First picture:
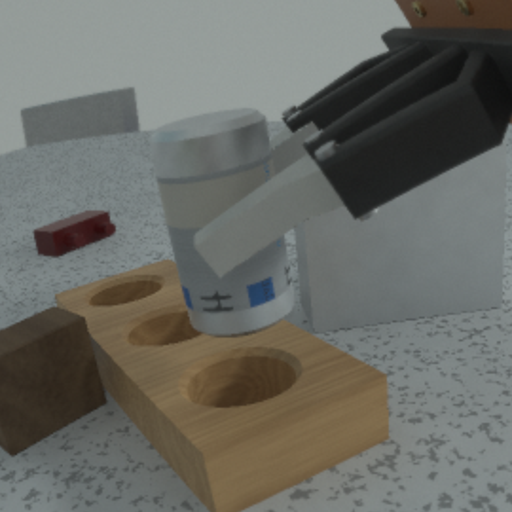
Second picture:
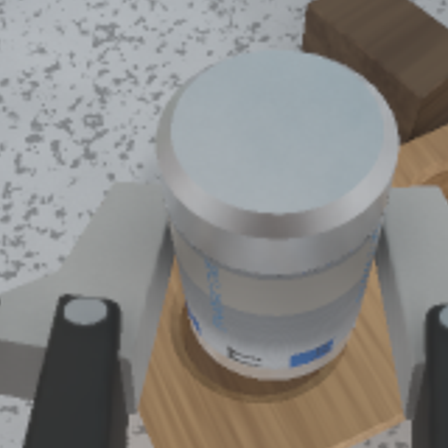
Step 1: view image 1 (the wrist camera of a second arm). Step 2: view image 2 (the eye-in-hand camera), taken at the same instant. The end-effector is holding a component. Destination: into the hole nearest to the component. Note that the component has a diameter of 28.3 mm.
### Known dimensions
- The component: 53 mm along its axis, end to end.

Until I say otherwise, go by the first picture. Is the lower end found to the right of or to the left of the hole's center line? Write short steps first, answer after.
Lower end at x=243, y=315, hole at x=239, y=374
Gap along the axis ≈ 16.3 mm
Pushed straight in, it lands at x=251, y=370
Its miss has a component of 12.3 px right
Scale that way ≈ 3.62 px/mm
Offset = 12.3 / 3.62 = 3.4 mm
So: Right
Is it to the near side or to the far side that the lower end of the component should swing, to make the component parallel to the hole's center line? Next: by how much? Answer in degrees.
Near side, 3 deg
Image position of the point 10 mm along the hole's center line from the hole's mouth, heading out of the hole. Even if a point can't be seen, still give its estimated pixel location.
x=234, y=341
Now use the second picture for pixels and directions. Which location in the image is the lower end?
x=273, y=308
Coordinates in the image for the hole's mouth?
x=260, y=320
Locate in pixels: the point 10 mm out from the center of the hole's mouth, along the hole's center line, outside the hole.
x=262, y=303
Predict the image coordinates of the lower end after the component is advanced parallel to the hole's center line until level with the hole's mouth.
x=268, y=336
